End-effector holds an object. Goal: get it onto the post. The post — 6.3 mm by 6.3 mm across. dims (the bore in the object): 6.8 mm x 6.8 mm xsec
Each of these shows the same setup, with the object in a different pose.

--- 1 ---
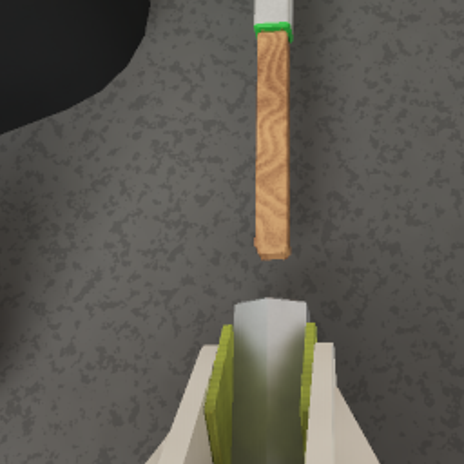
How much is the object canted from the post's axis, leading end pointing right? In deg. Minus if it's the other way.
0
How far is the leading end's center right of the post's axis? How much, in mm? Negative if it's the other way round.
0.0
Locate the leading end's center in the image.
(272, 307)
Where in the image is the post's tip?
(272, 256)
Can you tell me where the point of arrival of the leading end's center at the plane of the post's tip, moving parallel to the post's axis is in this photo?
(272, 256)

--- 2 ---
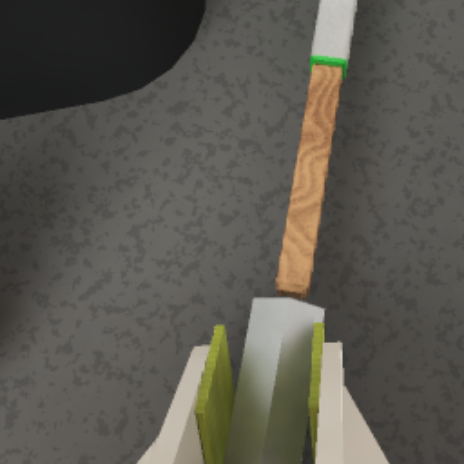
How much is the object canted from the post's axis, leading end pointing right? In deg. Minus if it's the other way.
0
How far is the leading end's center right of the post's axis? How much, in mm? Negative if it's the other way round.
0.0
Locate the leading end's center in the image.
(289, 307)
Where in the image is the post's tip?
(291, 294)
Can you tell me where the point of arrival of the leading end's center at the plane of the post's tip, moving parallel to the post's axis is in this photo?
(291, 294)

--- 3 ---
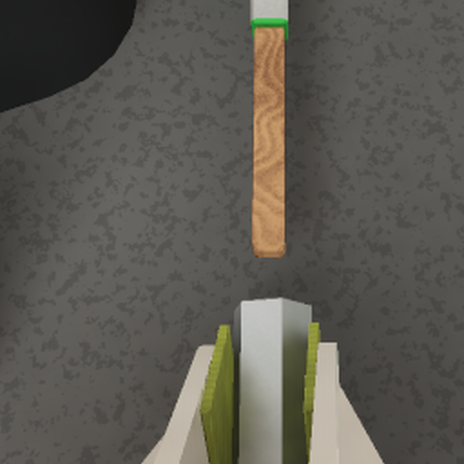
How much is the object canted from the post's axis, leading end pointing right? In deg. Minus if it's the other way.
0
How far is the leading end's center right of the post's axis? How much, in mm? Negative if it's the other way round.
0.7
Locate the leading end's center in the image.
(272, 307)
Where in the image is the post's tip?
(268, 254)
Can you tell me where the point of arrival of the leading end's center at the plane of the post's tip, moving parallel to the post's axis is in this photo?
(272, 256)

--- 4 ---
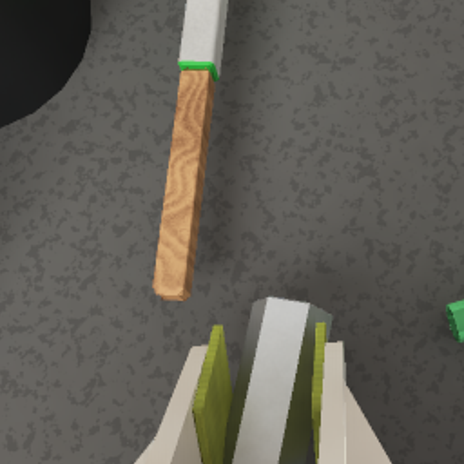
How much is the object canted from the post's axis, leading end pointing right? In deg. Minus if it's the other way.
7
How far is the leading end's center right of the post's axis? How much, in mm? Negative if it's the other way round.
23.6
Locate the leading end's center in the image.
(293, 307)
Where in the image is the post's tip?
(171, 297)
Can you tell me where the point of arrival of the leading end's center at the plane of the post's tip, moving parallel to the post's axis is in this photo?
(293, 300)

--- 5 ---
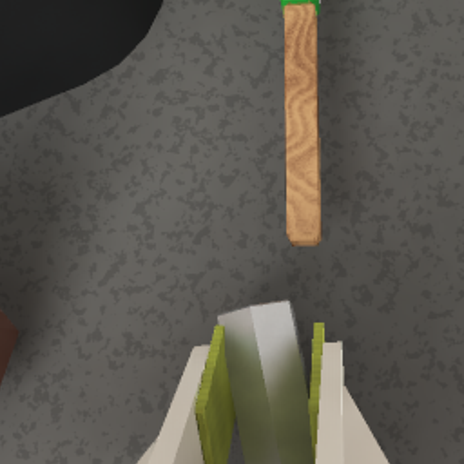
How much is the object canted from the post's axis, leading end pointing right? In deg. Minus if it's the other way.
-11
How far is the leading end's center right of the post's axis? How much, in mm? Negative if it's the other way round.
-9.3
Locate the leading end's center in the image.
(255, 309)
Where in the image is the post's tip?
(304, 243)
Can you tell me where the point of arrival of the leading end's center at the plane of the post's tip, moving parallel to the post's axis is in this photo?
(255, 246)

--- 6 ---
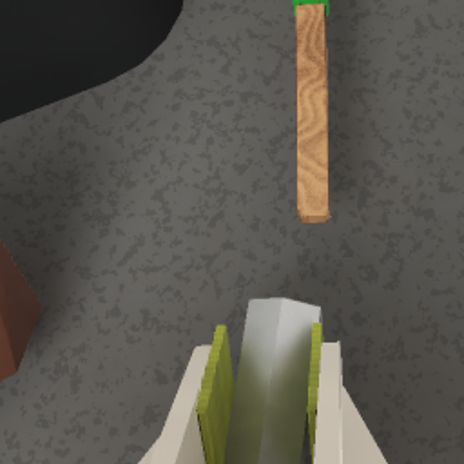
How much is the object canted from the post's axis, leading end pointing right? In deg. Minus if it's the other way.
8
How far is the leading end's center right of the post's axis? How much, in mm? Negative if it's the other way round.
-5.5
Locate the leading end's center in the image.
(287, 307)
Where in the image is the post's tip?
(314, 219)
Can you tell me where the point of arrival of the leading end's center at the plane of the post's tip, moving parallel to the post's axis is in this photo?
(286, 214)

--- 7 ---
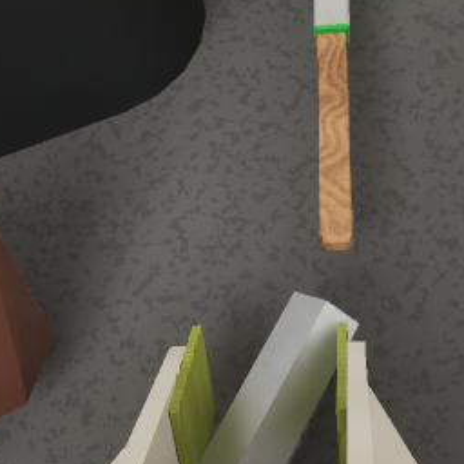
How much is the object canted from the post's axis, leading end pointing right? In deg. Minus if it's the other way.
28
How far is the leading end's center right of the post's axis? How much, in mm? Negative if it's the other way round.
-2.3
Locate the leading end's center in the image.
(326, 312)
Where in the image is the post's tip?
(336, 246)
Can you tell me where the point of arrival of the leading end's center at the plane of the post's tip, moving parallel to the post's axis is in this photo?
(325, 247)

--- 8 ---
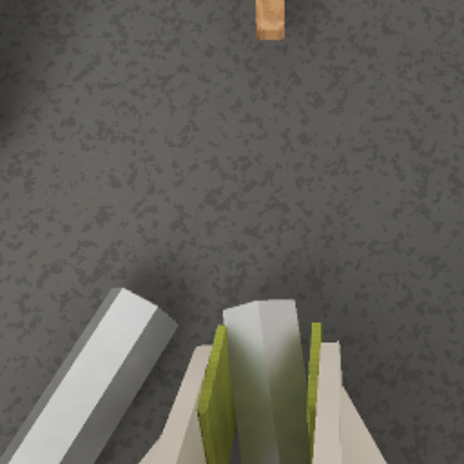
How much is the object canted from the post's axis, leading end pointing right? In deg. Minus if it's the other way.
-8
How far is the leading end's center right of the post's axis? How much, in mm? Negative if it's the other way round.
-1.7
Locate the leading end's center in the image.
(259, 308)
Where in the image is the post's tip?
(269, 34)
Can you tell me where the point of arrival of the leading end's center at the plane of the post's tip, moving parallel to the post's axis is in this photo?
(262, 33)
